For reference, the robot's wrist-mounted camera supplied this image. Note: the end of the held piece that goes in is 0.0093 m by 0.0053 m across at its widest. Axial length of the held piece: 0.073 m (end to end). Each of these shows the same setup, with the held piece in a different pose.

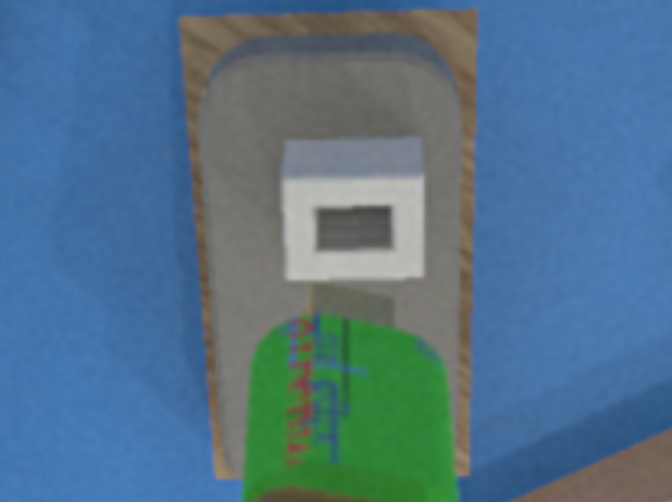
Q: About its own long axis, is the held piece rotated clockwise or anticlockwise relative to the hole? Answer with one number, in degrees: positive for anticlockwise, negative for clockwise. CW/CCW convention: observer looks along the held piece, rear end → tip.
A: -15.5

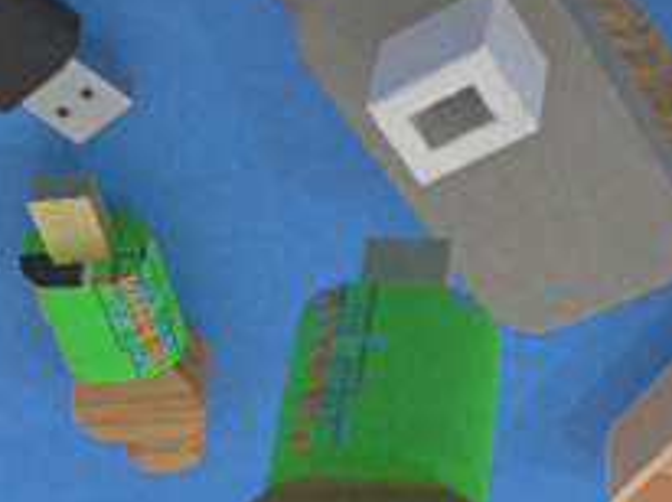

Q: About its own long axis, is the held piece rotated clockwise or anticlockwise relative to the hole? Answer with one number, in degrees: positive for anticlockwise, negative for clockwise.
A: -32.7

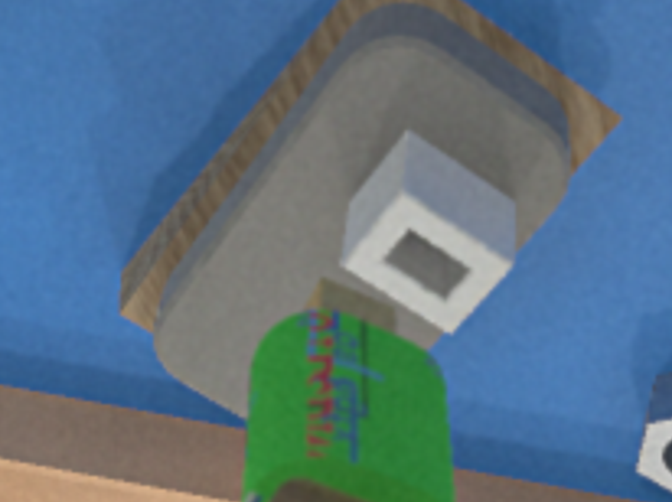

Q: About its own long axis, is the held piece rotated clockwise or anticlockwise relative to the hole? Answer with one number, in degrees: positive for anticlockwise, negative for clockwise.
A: +7.3

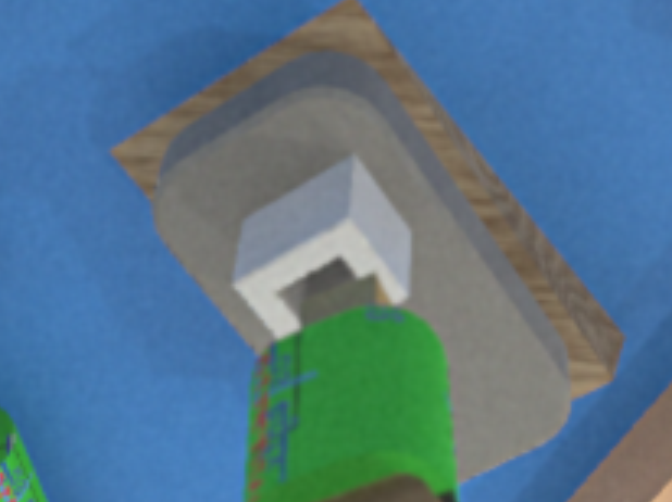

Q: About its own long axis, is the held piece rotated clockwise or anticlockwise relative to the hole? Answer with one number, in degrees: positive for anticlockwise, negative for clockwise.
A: -8.9

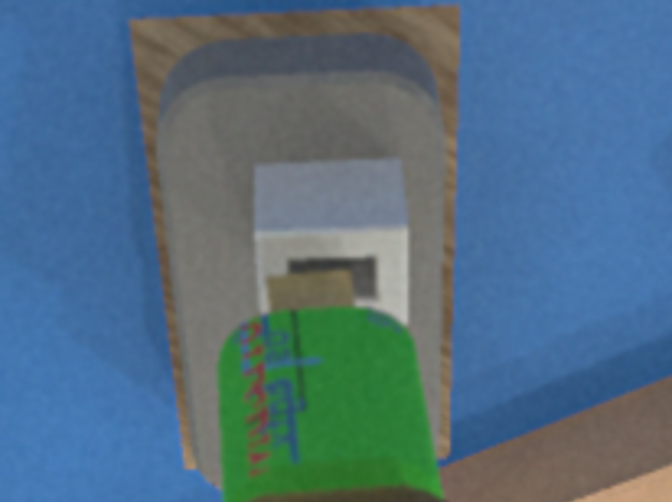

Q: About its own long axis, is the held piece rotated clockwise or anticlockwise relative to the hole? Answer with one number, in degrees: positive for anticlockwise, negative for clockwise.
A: 0.0

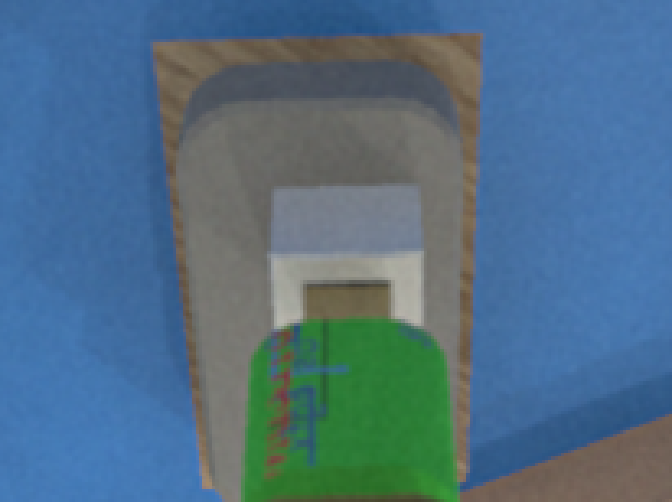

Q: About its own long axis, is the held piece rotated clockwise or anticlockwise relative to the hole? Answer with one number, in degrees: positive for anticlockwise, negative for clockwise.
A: 0.0

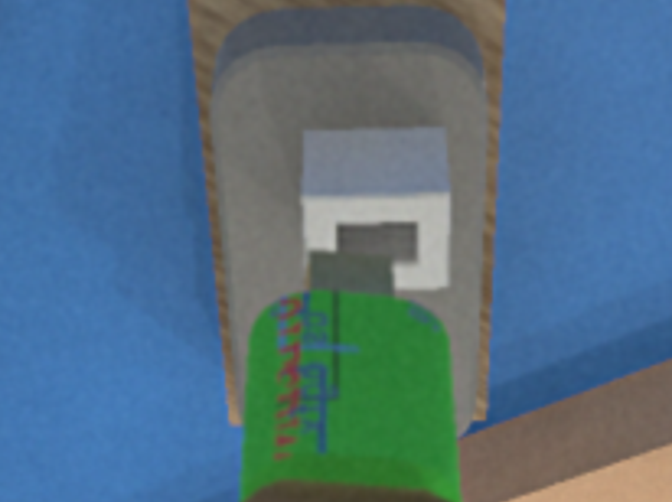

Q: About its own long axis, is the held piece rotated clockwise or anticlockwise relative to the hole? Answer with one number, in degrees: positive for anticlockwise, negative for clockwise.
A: -7.7

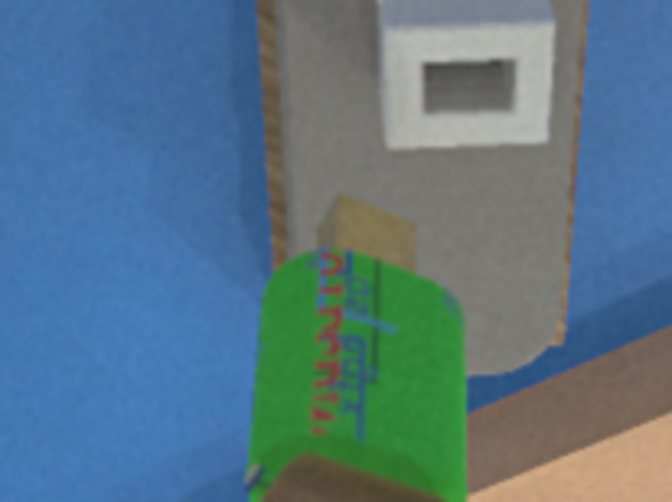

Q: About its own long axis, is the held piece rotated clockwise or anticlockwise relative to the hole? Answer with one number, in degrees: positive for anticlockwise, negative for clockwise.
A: -27.5
